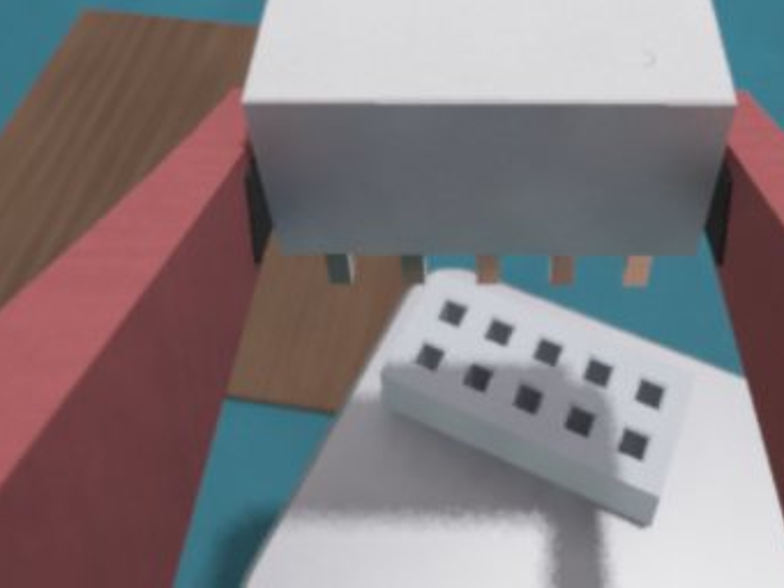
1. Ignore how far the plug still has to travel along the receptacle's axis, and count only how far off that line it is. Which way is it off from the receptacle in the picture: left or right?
Left
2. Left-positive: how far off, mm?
7.2 mm
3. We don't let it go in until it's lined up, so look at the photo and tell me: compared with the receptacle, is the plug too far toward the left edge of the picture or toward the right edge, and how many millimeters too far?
Toward the left edge, 7.2 mm
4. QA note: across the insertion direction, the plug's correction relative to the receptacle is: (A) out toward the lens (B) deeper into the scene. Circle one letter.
B
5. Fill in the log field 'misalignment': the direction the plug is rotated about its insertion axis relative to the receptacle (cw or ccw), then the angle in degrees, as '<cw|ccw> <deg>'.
ccw 24
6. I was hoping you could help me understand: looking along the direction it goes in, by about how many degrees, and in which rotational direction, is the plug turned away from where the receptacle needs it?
24° counterclockwise
